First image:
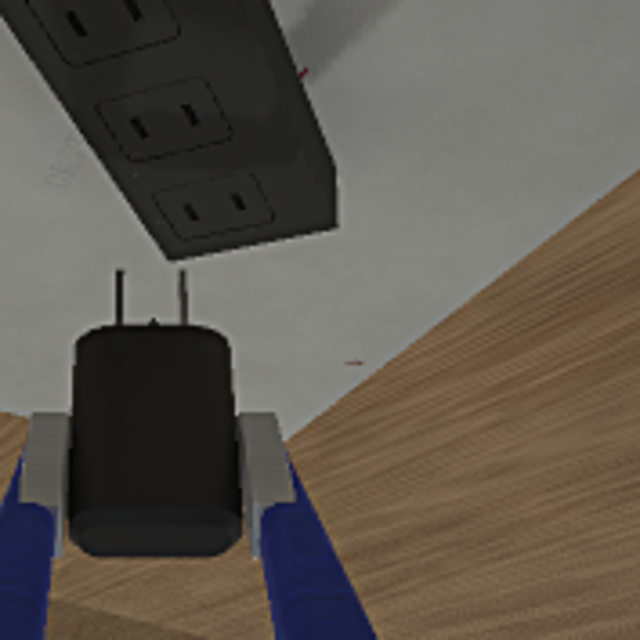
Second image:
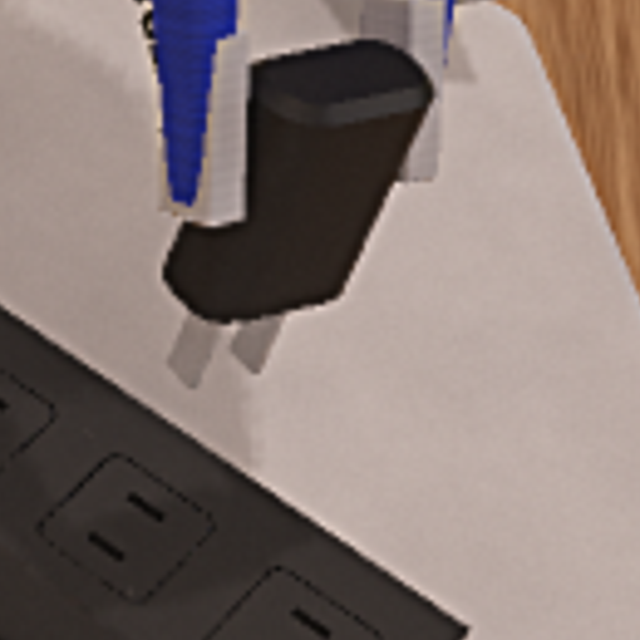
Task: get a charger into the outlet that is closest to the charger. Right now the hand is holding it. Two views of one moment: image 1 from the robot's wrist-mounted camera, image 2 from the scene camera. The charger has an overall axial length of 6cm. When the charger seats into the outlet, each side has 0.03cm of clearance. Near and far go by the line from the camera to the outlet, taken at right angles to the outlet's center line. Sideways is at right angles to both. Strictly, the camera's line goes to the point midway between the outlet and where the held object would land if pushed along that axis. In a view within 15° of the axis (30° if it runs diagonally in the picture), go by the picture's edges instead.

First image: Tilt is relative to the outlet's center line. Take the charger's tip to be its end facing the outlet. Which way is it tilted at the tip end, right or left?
left

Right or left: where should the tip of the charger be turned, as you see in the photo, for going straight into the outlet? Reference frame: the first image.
right

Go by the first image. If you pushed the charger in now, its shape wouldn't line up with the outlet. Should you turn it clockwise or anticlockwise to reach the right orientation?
Turn it anticlockwise.

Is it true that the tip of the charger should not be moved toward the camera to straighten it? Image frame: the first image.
No

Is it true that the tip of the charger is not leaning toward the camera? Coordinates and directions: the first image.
Yes
